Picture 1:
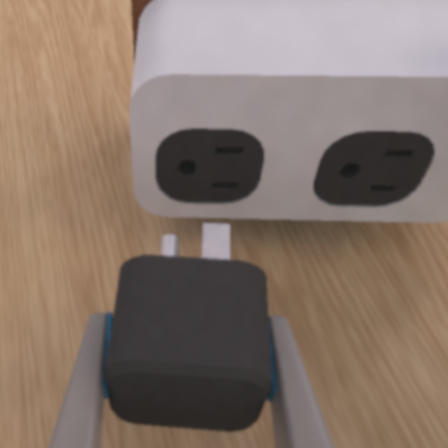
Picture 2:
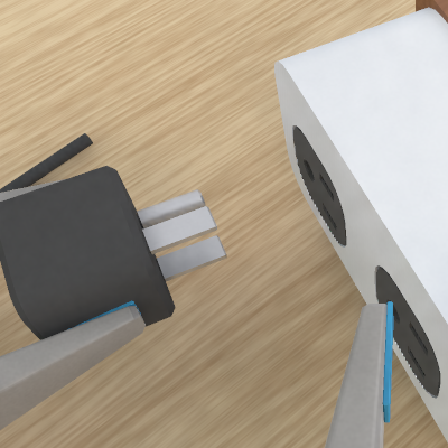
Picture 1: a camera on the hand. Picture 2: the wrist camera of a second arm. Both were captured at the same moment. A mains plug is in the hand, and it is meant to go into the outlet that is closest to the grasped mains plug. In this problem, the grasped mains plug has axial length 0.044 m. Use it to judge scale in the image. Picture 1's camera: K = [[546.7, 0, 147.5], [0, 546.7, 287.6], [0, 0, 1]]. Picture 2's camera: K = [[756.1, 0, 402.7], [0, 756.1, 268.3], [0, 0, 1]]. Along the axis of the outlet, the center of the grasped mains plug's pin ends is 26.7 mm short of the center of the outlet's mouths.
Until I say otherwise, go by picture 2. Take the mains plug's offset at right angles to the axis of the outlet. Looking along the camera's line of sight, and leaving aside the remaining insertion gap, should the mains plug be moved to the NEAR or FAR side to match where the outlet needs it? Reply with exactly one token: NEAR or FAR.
NEAR
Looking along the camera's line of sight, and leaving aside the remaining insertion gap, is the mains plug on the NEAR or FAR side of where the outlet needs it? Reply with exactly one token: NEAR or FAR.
FAR
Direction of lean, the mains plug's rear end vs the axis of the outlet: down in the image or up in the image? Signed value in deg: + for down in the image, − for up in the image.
-2
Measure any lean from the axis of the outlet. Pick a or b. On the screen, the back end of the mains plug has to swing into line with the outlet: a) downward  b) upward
a
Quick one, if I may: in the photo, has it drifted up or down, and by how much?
Up, 3.5 mm
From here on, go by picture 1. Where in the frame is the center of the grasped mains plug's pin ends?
[193, 240]
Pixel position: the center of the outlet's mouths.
[208, 169]
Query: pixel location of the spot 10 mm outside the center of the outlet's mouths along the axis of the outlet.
[209, 194]
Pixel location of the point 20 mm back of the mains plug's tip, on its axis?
[190, 306]
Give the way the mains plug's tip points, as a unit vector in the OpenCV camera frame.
[0.09, -0.81, 0.58]
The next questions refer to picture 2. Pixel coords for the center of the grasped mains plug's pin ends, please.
[210, 215]
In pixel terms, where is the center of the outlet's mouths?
[319, 187]
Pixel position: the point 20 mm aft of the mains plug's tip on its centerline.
[129, 246]
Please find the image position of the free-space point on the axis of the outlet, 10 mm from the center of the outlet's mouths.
[281, 202]
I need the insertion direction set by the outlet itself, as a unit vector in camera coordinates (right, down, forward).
[0.88, -0.40, 0.26]
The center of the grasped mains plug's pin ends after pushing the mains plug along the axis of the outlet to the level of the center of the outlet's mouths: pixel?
[311, 175]
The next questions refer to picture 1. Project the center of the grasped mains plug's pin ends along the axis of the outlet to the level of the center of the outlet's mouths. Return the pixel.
[193, 168]
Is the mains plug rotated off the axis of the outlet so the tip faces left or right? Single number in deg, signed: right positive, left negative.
+2
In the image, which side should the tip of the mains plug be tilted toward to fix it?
Left
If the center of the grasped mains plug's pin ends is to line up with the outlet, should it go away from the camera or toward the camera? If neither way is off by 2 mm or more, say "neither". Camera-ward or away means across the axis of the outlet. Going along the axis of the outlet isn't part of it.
neither
